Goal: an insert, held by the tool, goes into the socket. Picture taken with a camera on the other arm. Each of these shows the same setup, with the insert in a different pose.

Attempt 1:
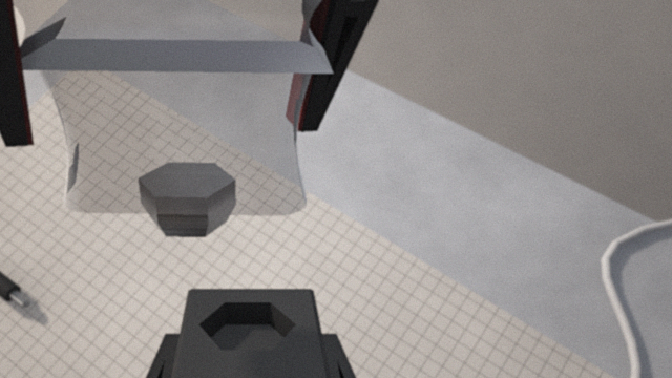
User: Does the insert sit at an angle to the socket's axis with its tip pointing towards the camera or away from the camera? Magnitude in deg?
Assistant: 5° away
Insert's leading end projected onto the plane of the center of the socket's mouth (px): (195, 324)
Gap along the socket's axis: 28 mm

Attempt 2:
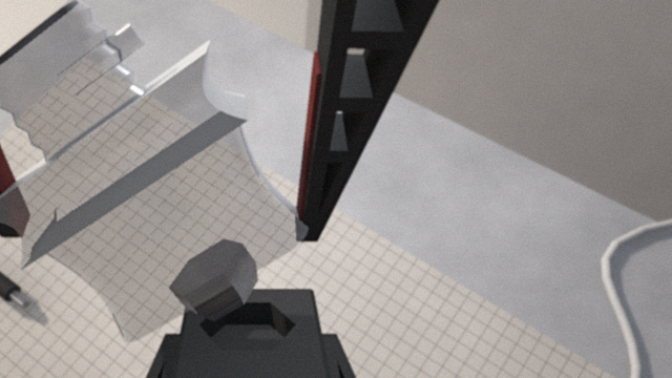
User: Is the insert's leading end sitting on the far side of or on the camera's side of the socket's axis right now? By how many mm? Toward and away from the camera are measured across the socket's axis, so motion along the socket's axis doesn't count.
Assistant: 1 mm to the camera's side
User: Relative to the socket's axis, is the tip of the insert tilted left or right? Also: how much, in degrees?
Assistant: 32° right
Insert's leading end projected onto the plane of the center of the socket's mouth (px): (229, 326)
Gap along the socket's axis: 9 mm

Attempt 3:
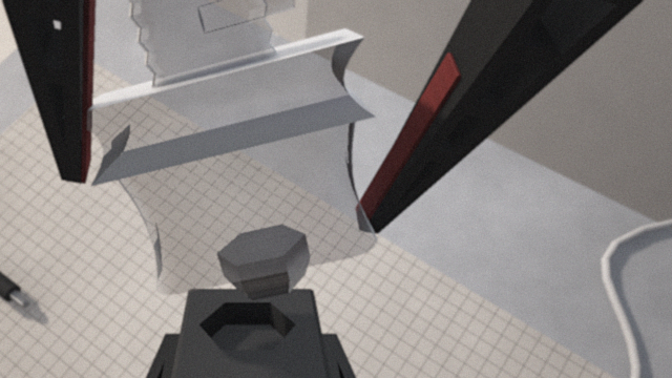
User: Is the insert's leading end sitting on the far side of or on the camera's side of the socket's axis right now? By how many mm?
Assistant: 1 mm to the camera's side
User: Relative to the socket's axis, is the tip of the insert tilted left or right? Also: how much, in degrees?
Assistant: 14° right
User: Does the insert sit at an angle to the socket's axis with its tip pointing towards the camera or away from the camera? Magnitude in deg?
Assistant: 2° towards
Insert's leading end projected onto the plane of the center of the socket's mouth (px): (269, 326)
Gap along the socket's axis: 13 mm

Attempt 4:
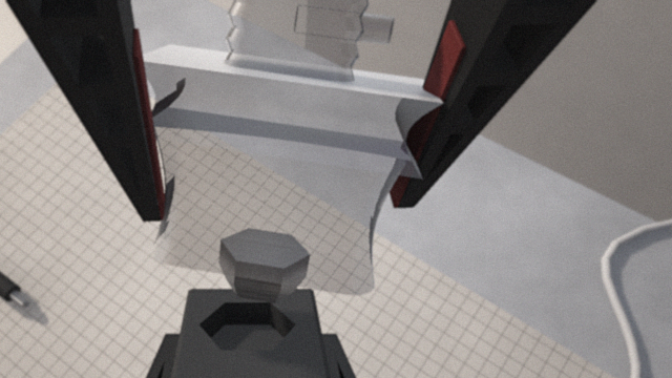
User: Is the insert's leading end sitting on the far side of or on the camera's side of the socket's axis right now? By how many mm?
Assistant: 0 mm
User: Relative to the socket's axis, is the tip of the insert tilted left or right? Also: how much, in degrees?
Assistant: 6° left
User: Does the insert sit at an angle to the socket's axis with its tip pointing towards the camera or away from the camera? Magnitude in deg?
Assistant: 0°
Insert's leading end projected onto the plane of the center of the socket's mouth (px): (259, 325)
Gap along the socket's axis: 12 mm

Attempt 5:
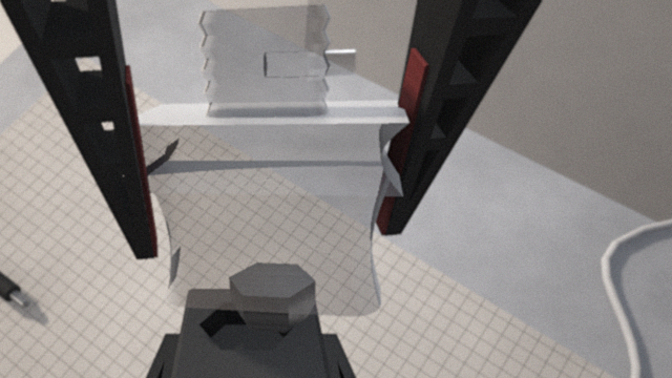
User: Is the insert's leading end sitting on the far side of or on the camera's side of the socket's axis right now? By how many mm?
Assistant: 0 mm
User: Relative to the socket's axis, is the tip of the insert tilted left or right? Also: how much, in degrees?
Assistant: 3° right
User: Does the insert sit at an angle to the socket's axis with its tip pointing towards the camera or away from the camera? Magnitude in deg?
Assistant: 3° towards
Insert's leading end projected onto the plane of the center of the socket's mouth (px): (272, 325)
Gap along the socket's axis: 3 mm

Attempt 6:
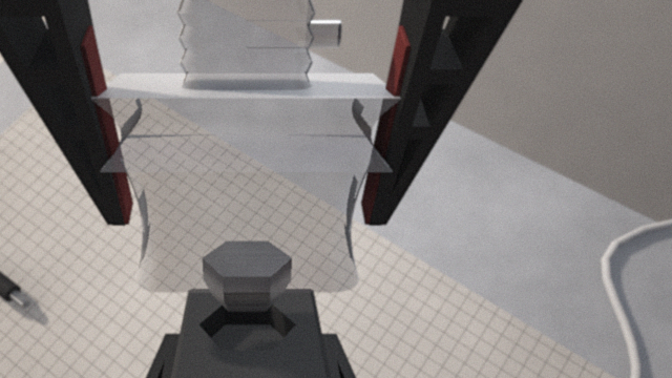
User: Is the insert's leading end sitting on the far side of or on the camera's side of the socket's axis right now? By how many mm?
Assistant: 0 mm
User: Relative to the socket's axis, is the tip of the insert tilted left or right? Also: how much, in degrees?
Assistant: 0°
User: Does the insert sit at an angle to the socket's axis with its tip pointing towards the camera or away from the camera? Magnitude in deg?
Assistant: 0°
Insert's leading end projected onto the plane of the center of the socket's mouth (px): (247, 324)
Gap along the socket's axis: 9 mm

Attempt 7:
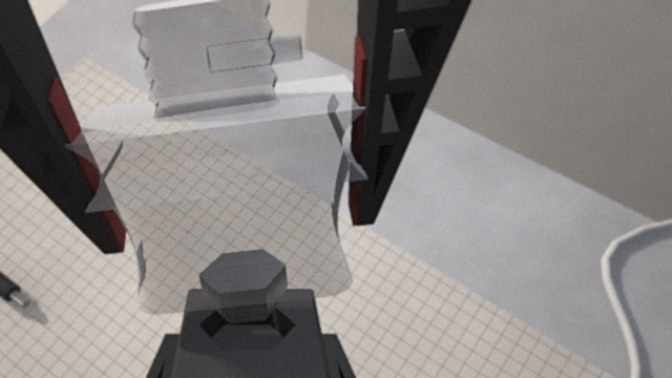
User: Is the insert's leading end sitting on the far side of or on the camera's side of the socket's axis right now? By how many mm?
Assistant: 2 mm to the far side
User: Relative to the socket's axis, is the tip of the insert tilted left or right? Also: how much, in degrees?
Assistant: 7° right
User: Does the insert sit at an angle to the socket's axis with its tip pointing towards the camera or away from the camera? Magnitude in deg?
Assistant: 3° away
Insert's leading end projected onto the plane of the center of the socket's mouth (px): (247, 320)
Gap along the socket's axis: 5 mm
